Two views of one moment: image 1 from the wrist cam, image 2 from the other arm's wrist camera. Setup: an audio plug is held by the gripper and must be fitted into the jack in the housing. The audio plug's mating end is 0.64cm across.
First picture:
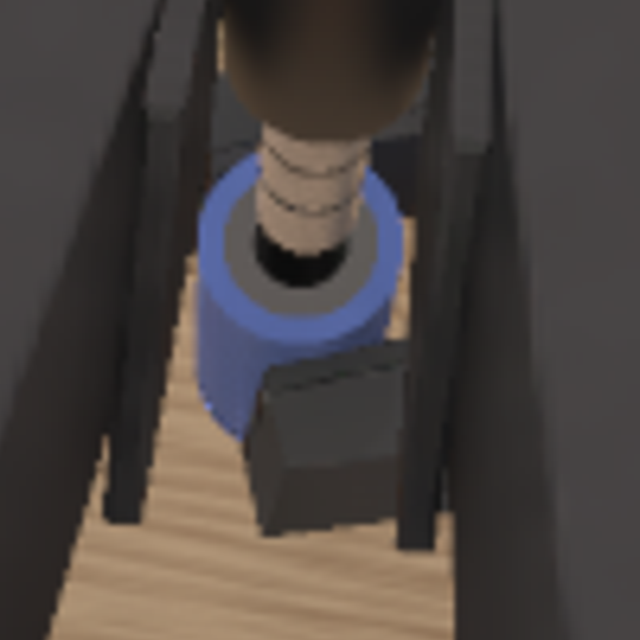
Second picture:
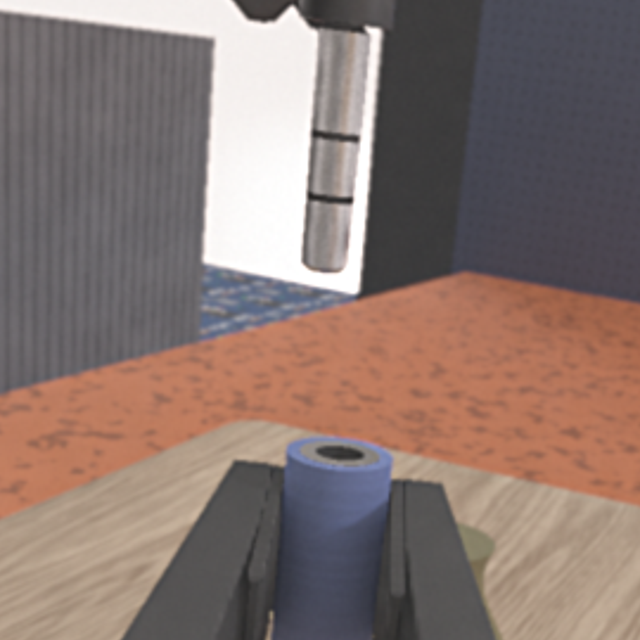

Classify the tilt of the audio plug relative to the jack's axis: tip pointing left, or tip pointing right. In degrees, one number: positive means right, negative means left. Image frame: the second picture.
0

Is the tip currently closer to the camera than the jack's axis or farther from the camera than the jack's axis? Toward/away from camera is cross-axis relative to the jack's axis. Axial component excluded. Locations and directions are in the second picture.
Farther

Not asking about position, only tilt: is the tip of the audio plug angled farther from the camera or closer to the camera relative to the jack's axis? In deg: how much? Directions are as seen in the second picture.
0 deg

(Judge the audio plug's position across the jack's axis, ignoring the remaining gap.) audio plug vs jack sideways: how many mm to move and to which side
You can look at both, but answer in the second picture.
4.4 mm, right
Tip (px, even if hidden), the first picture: (307,207)
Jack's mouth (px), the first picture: (301,242)
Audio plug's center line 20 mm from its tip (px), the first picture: (319,105)
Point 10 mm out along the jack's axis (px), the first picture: (306,199)
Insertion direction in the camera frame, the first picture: [-0.13, 0.40, 0.91]
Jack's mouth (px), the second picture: (340,453)
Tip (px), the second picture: (323,271)
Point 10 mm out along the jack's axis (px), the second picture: (347,381)
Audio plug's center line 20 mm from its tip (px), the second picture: (337,110)
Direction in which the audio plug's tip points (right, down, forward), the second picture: [-0.12, 0.94, 0.33]
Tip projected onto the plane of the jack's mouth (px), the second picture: (307,446)
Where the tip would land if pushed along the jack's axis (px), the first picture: (295,308)
